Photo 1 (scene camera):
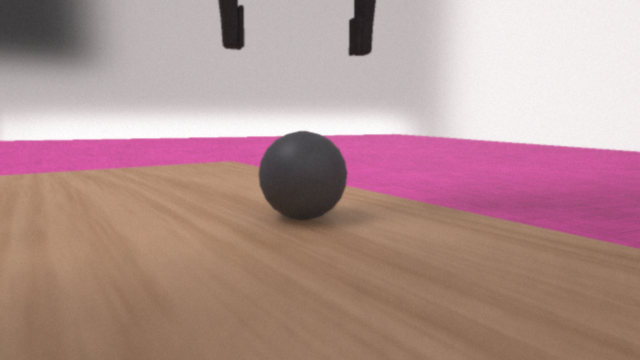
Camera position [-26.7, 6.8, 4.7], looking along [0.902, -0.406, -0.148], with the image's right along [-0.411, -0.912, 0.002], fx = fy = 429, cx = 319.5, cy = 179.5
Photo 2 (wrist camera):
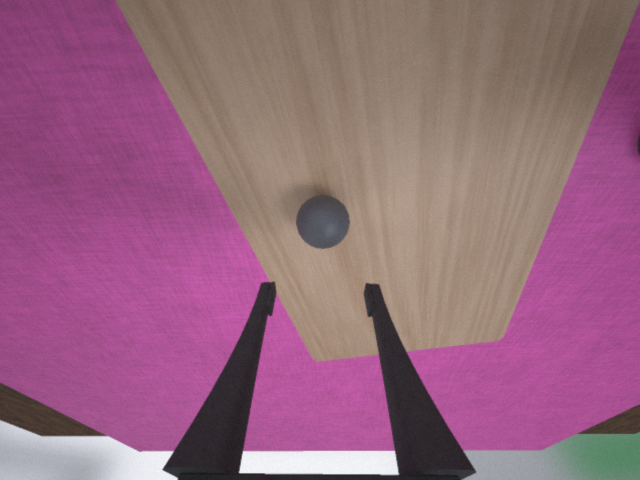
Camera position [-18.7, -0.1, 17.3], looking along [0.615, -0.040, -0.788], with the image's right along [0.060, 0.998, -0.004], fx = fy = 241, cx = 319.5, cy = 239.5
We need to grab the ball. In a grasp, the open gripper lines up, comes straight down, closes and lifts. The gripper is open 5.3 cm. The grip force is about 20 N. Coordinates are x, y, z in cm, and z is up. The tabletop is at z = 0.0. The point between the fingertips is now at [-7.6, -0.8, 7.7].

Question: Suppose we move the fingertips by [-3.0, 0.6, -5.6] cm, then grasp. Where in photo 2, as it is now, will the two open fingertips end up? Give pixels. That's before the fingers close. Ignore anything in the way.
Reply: [288, 196] and [363, 197]

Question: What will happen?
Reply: A finger catches its edge, and pushes it aside.

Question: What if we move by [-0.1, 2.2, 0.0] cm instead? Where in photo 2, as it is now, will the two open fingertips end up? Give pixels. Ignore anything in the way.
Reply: [312, 284] and [402, 285]

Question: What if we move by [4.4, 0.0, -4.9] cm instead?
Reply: [293, 277] and [353, 278]

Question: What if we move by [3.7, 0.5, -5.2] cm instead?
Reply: [298, 268] and [359, 269]

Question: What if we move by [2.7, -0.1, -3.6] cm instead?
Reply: [286, 274] and [354, 275]

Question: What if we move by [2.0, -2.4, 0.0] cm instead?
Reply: [244, 307] and [325, 309]

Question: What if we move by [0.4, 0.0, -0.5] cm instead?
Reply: [278, 284] and [363, 285]

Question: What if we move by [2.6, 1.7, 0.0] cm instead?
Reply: [308, 311] and [388, 312]

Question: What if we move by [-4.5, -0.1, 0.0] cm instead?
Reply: [258, 224] and [368, 225]
